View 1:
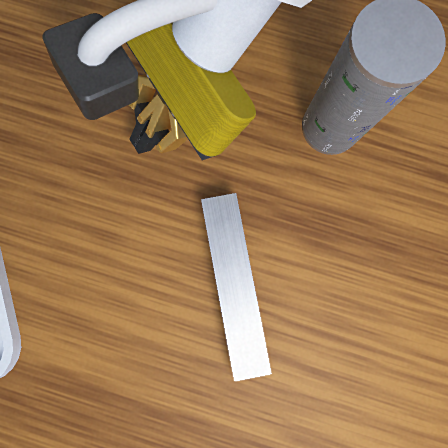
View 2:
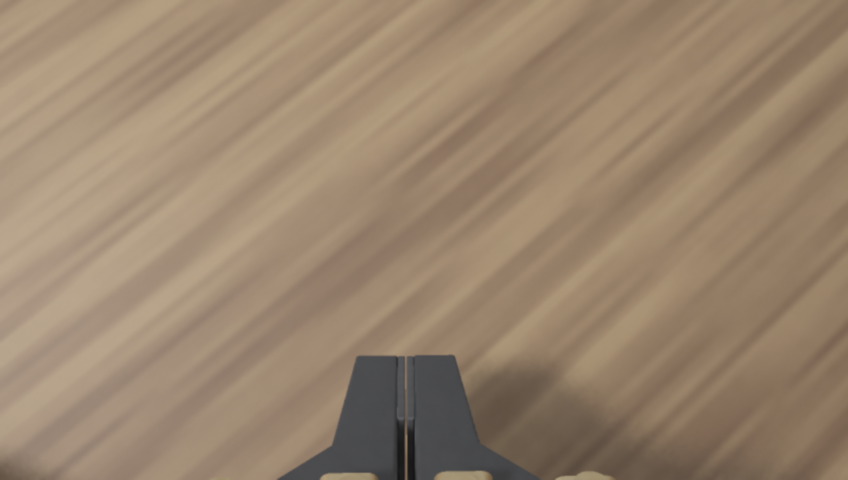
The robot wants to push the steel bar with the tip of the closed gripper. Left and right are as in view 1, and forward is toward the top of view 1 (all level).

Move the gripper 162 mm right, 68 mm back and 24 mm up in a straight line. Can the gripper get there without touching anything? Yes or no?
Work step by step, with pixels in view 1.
Path of the gripper's tip: (140, 144) to (341, 220)
Height above the table: 21 mm to 45 mm
After 49 mm, the body of the gripper hits the can at (352, 31).
Answer: No
